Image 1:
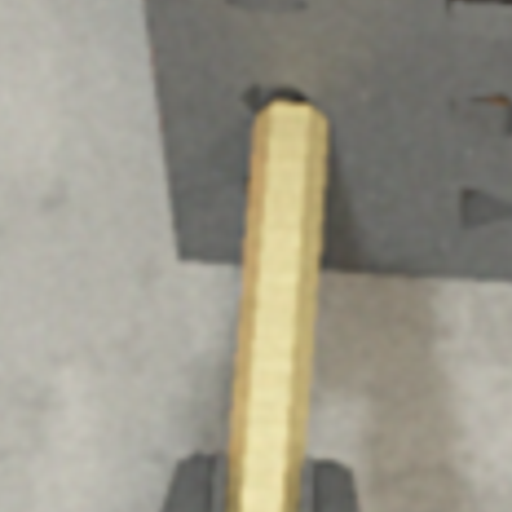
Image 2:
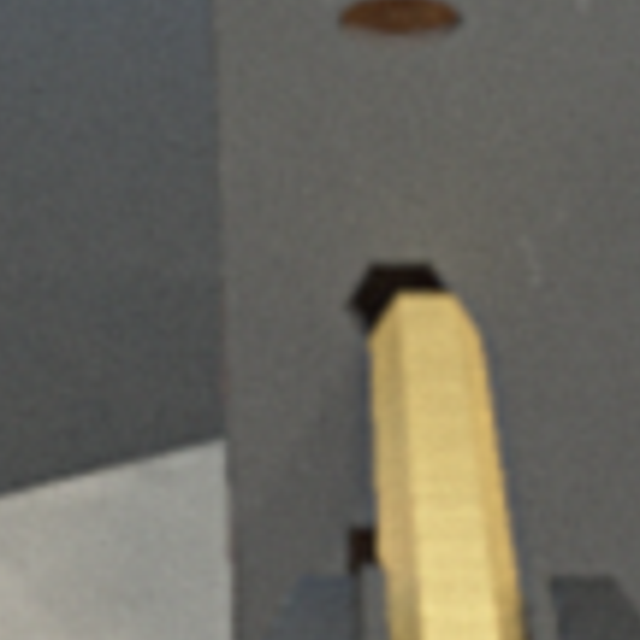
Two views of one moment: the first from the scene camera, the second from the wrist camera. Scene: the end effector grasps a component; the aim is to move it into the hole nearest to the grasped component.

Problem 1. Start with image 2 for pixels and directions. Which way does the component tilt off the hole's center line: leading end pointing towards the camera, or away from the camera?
towards
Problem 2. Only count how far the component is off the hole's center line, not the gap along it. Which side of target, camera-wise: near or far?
Far.
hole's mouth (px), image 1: (274, 103)
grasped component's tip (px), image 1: (291, 115)
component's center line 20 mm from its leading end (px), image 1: (280, 268)
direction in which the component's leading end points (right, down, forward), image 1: [0.06, -0.86, 0.51]
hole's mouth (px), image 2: (400, 310)
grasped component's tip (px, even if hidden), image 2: (425, 336)
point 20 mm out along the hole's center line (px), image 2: (401, 407)
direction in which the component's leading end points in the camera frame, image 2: [0.00, -0.43, 0.90]
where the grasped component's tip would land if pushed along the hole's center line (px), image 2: (425, 334)
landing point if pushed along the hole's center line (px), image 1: (292, 113)
